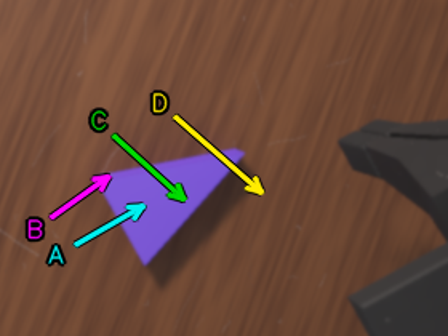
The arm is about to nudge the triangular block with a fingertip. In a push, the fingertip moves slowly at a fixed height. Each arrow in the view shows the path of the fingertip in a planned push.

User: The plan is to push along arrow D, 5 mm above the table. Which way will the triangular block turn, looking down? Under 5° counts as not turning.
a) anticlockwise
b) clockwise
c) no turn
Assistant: b
